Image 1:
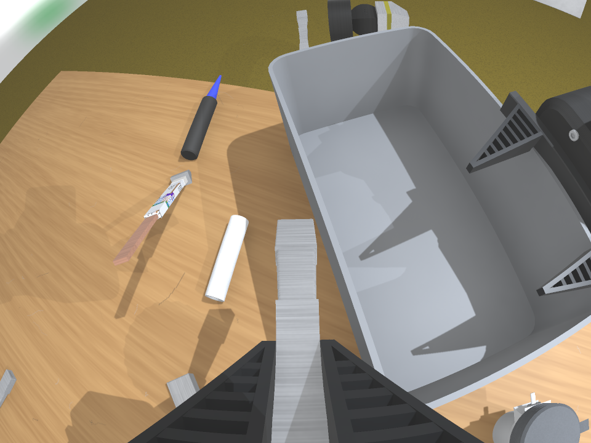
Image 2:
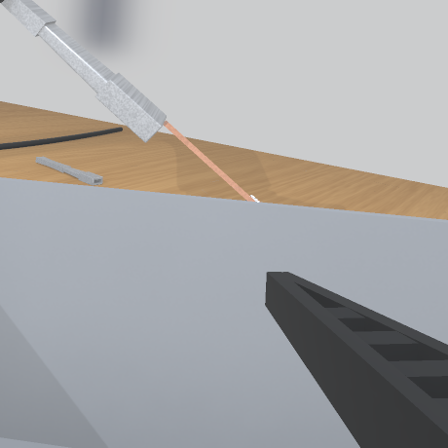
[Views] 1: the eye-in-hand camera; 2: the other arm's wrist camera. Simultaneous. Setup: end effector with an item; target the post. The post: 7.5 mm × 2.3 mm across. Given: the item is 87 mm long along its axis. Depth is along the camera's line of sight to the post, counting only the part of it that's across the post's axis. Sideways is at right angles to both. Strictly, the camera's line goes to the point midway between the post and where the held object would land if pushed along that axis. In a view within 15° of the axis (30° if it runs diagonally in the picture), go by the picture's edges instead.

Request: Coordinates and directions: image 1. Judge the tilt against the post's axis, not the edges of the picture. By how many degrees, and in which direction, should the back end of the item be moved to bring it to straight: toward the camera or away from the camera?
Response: 4°, toward the camera
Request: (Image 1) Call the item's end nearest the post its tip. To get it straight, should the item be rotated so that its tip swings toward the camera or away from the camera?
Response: Away from the camera
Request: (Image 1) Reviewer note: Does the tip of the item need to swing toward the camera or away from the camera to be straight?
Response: The tip needs to swing 4° away from the camera.
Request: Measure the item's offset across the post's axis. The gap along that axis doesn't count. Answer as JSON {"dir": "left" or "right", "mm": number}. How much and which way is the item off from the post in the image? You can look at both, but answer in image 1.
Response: {"dir": "right", "mm": 57.7}
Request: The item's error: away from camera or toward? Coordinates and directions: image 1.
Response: Toward the camera.
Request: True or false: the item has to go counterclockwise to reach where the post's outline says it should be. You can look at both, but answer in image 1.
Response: True.
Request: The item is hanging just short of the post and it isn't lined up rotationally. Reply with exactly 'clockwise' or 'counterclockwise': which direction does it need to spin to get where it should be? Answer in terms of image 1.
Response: counterclockwise
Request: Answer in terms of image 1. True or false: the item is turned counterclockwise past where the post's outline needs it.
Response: False
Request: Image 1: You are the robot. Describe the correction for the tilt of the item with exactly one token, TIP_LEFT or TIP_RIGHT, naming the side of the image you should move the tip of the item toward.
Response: TIP_LEFT
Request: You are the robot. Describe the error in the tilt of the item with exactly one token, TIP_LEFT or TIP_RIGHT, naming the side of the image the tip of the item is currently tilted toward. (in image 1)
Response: TIP_RIGHT
